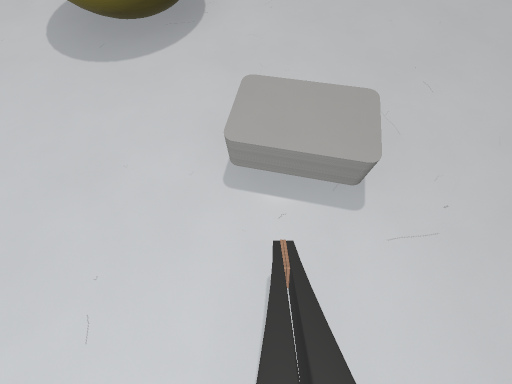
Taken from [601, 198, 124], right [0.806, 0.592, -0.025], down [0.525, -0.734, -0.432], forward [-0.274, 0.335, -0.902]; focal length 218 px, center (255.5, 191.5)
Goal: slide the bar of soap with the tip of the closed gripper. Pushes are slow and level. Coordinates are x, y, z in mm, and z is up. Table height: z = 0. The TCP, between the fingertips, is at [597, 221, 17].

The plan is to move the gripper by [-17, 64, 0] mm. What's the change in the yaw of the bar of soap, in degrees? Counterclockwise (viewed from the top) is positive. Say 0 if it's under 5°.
13

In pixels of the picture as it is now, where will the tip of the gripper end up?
[316, 144]

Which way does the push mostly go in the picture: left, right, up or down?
up

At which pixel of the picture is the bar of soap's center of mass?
[300, 128]

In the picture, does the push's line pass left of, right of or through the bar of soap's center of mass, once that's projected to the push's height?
Right of it

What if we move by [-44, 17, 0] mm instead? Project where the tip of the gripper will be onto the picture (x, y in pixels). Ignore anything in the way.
[233, 177]

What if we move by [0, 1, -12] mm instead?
[281, 251]
